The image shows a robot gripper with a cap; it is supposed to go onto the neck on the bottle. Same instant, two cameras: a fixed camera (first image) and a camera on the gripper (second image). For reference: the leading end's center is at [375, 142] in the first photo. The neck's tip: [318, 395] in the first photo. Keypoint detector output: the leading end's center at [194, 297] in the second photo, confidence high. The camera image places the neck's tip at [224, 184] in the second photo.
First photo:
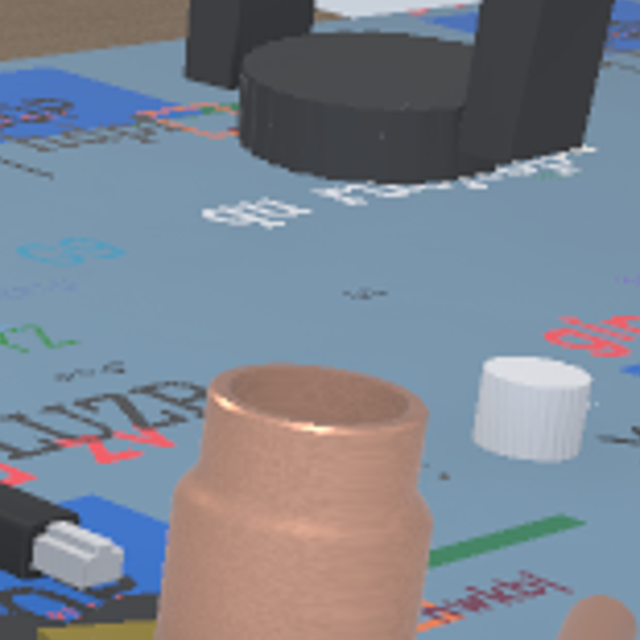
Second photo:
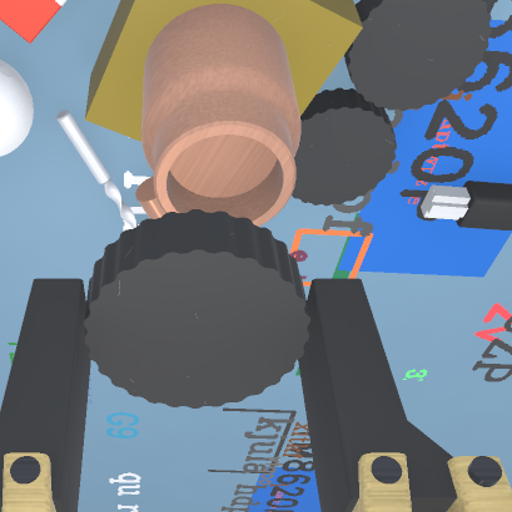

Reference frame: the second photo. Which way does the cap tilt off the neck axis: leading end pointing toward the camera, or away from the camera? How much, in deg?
6 deg away

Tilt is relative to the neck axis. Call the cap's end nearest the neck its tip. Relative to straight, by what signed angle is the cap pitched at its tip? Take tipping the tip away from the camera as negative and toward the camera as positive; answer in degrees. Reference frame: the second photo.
-6°

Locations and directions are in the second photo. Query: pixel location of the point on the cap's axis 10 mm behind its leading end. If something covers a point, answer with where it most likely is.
[196, 331]

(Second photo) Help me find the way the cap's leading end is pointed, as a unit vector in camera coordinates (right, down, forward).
[0.00, -0.72, 0.69]

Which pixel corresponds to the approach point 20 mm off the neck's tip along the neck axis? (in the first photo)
[334, 281]

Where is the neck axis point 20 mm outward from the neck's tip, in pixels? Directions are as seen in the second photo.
[228, 236]

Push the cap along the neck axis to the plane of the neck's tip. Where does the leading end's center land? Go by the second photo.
[190, 160]

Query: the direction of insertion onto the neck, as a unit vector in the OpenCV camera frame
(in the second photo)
[0.00, -0.79, 0.62]

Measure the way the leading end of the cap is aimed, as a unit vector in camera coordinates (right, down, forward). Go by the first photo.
[-0.01, 0.89, 0.45]

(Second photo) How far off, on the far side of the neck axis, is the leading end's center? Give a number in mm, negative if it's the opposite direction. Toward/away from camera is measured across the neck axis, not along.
-8.5

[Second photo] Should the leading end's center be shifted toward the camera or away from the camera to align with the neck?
away

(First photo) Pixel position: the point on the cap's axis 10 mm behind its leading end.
[380, 82]

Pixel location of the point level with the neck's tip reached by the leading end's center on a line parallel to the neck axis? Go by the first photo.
[336, 417]

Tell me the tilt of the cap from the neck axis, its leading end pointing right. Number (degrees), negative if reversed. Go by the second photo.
-1
